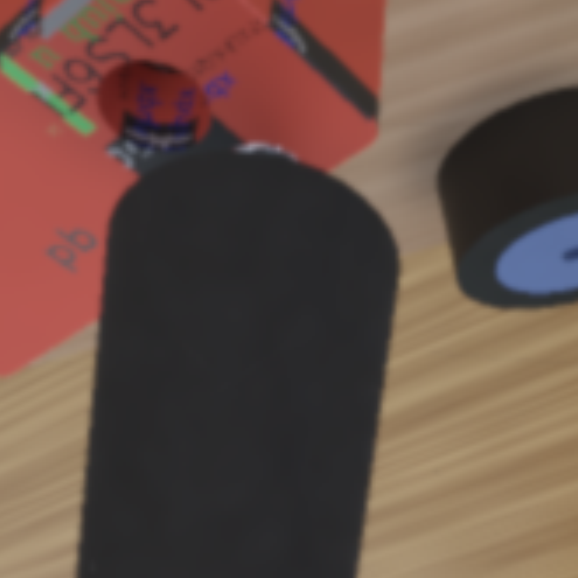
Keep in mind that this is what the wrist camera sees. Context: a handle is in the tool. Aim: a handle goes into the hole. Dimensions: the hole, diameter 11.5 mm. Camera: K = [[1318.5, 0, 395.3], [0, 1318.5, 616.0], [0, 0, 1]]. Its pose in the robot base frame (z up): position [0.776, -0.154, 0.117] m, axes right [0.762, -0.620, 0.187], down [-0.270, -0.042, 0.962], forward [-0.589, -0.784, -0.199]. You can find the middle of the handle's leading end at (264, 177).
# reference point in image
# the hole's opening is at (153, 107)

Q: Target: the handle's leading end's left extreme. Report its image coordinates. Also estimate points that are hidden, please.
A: (218, 168)

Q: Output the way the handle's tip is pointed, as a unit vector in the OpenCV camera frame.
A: [0.04, -0.89, 0.46]

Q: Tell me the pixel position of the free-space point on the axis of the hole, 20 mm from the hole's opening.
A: (127, 258)

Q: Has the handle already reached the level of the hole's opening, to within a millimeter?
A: no

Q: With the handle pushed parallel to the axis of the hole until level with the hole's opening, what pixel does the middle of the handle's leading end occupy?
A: (267, 154)

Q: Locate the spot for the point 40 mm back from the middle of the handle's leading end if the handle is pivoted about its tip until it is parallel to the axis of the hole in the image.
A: (226, 506)

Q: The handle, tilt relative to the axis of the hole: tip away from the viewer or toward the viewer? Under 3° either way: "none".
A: none

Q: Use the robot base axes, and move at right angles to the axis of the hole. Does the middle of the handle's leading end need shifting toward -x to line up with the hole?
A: yes

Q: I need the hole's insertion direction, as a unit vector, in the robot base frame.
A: [0.00, -0.35, -0.94]

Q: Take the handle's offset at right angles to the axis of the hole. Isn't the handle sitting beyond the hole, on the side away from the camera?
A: Yes

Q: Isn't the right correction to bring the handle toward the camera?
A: Yes

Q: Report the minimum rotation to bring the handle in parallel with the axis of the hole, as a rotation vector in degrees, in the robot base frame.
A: [0, 0, 0]
